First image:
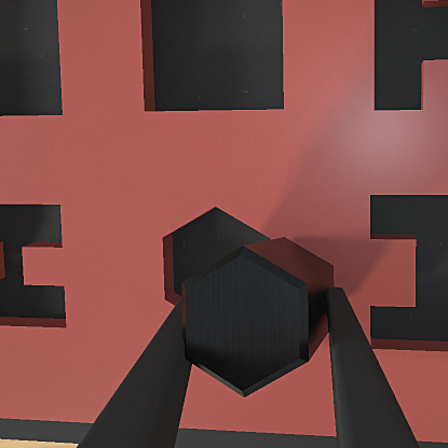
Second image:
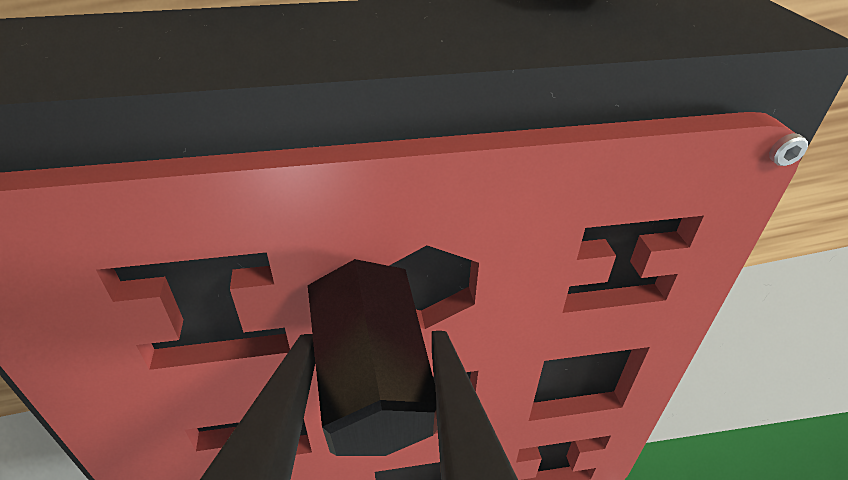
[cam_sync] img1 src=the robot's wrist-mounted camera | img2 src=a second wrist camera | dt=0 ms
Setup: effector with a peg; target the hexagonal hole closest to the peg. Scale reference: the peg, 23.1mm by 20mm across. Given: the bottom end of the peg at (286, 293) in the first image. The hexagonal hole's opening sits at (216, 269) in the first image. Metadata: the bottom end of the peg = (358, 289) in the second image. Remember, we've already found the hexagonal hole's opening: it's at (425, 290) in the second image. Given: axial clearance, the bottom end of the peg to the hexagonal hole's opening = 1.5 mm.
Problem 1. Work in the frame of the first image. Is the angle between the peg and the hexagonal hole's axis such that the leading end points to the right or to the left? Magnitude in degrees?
Right, 3°
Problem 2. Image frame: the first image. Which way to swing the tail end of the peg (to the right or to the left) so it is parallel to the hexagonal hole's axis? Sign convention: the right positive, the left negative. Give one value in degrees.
+3
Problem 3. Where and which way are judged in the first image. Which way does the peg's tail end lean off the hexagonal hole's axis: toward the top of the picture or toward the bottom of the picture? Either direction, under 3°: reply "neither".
Up
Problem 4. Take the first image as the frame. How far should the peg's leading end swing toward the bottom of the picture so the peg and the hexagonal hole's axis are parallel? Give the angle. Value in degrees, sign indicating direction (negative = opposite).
-8
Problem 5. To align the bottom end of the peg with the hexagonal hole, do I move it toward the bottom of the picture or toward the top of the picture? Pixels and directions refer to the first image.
Up
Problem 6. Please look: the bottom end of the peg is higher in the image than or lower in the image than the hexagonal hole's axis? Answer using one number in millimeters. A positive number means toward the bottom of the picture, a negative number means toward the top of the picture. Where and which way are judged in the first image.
+4
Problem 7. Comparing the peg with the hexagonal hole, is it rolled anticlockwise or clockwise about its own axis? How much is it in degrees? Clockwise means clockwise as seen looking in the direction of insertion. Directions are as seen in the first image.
Anticlockwise, 1°
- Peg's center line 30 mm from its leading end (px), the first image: (244, 320)
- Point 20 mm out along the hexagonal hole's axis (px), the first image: (185, 296)
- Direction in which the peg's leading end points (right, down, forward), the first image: [0.18, 0.04, 0.98]
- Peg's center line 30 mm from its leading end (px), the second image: (382, 425)
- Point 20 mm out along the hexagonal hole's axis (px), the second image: (443, 364)
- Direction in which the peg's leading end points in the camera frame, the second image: [-0.21, -0.73, 0.65]
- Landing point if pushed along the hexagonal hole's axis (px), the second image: (357, 284)
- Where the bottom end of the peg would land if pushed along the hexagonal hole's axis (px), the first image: (287, 291)
